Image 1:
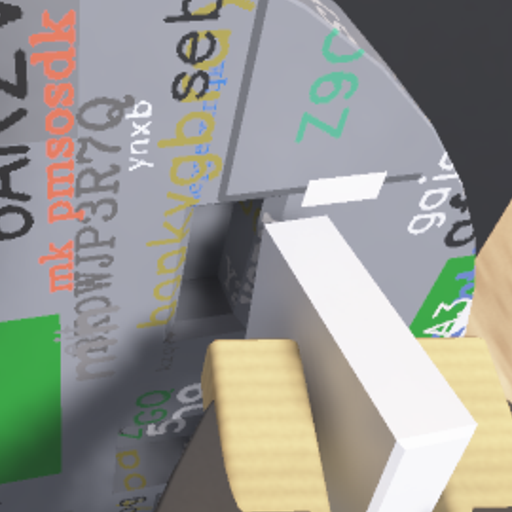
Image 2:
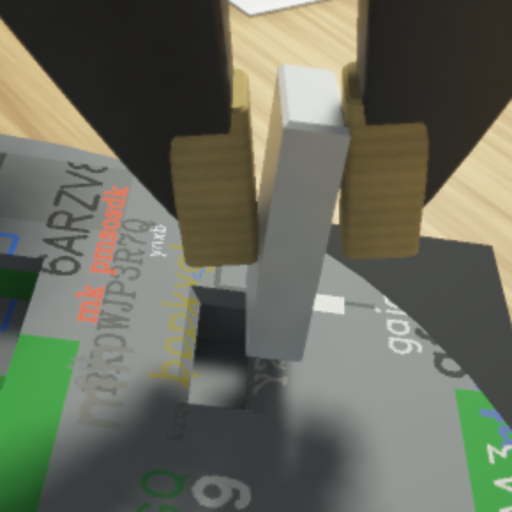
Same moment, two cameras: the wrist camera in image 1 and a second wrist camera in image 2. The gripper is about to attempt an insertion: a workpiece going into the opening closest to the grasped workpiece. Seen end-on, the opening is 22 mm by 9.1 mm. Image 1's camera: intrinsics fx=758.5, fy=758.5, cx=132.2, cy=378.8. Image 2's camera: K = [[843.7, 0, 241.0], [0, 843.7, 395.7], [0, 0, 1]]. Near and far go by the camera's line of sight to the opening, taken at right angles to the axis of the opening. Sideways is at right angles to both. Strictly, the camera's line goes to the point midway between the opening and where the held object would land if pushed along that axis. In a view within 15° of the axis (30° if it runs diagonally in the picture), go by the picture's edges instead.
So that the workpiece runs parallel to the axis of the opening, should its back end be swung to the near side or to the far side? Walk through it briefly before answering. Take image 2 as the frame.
If it were straight, the workpiece would be seen about 48° from end-on
It's seen about 56° from end-on
Its back end leans 56 - 48 = 8° to the far side, so its tip points to the near side
Answer: Near side

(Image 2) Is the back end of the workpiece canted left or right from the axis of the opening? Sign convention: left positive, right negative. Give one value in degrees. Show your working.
Tip at (271, 320)
30 mm back along its center line: (305, 131)
If it were straight, that would be at (308, 146)
The difference has a component of 4.8 px left
At about 7.82 px/mm, that's 4.8 / 7.82 = 0.6 mm
Its back end leans asin(0.6 / 30) = 1° that way, so its tip points right
Answer: 1

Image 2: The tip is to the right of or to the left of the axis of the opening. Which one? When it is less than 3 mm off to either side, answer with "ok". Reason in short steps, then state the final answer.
Tip at (271, 320), opening at (225, 344)
Gap along the axis ≈ 4.5 mm
Pushed straight in, it lands at (267, 341)
Its miss has a component of 40.6 px right
Scale that way ≈ 6.45 px/mm
Offset = 40.6 / 6.45 = 6.3 mm
Answer: Right

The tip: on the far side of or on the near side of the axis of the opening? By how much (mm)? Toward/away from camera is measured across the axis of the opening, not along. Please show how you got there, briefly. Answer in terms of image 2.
Image 2: tip at (271, 320), opening at (225, 344)
Image 1: tip at (280, 283), opening at (220, 275)
Let g be the gap along the axis, d the offset away from image 2's camera, and s the offset to the right in image 2
s ≈ 6.3 mm
In image 2 it looks 4.8 mm out along the axis: 0.72 g + 0.7 d - 0.02 s = 4.8
In image 1 it looks 4.1 mm out along the axis: 0.78 g - 0.54 d + 0.31 s = 4.1
Solving: g = 4.5 mm, d = 2.5 mm
Answer: Far side, 2.5 mm

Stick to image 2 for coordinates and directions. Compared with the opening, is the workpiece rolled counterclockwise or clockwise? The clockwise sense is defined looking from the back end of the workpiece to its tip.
Counterclockwise

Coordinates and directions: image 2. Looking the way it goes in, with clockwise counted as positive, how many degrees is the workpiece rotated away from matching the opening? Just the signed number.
-2
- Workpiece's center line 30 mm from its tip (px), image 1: (386, 465)
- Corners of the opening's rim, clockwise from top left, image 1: (199, 217), (269, 209), (237, 323), (177, 332)
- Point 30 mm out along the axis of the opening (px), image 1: (301, 469)
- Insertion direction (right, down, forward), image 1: [-0.24, -0.80, 0.55]
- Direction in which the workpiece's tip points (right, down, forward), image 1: [-0.24, -0.71, 0.66]
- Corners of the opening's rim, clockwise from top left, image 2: (201, 294), (256, 301), (251, 401), (189, 393)
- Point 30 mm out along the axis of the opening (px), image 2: (252, 178)
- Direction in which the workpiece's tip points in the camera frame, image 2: [-0.13, 0.76, 0.63]
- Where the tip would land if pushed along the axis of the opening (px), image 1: (268, 259)
